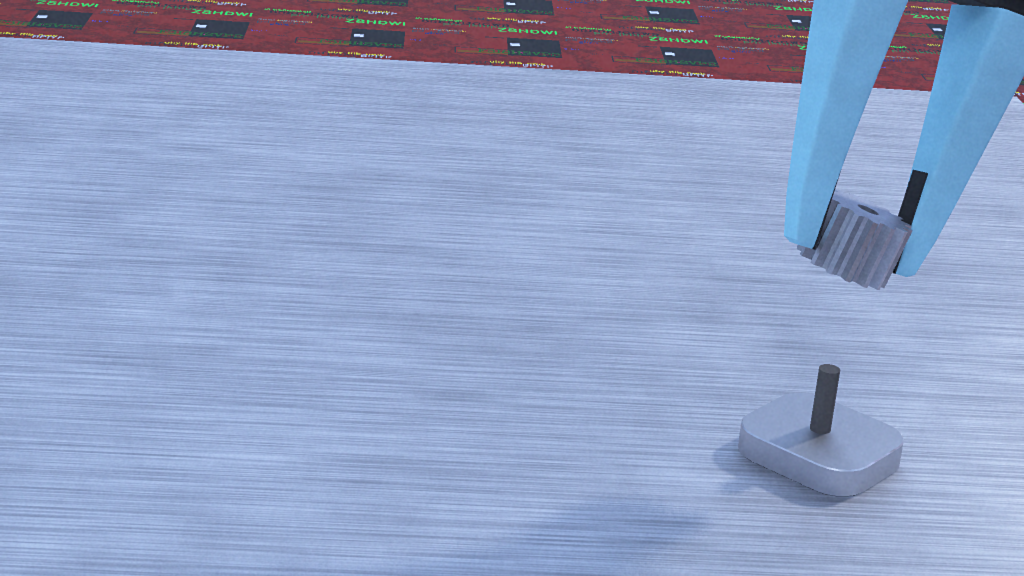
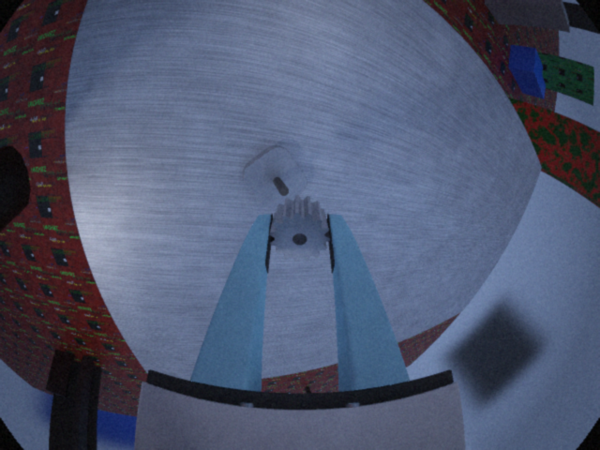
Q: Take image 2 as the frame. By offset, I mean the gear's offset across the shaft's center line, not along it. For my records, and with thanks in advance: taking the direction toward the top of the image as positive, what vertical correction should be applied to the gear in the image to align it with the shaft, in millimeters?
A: +3.2 mm

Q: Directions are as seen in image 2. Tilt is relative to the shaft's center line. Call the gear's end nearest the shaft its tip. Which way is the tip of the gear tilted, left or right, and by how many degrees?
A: Right, 18 degrees
